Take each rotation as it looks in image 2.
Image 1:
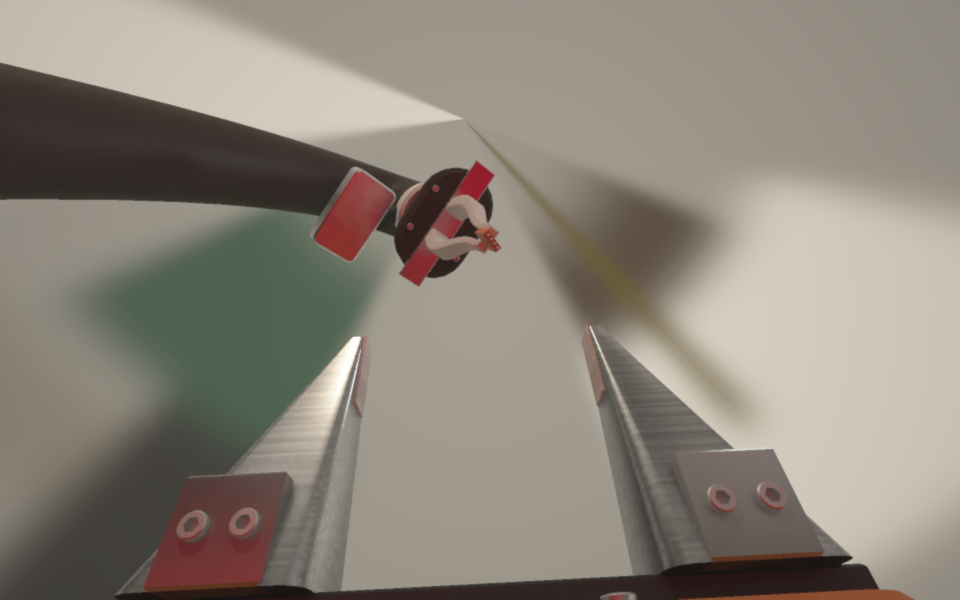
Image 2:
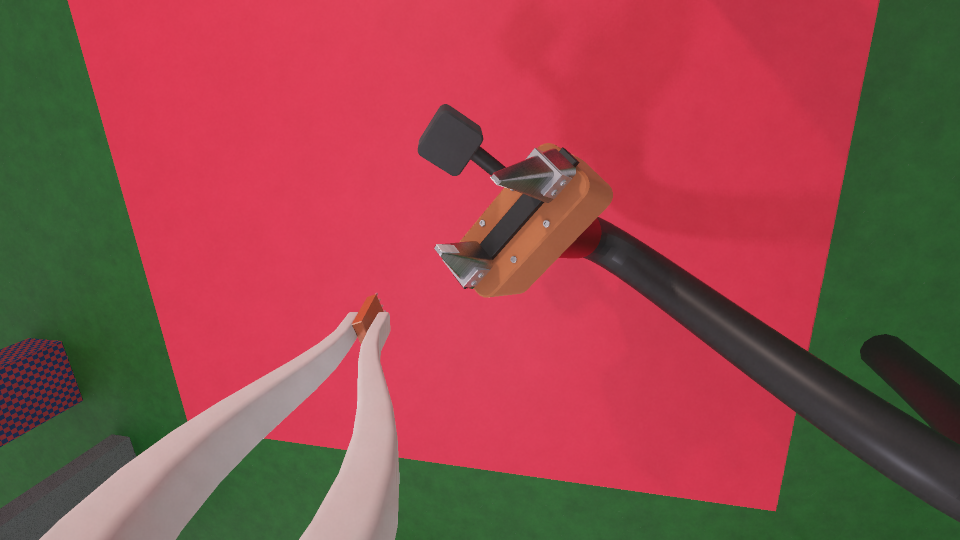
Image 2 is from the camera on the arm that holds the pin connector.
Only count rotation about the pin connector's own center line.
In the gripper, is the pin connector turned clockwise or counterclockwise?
Counterclockwise
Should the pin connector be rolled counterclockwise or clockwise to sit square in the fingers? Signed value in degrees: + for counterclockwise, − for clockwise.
-19
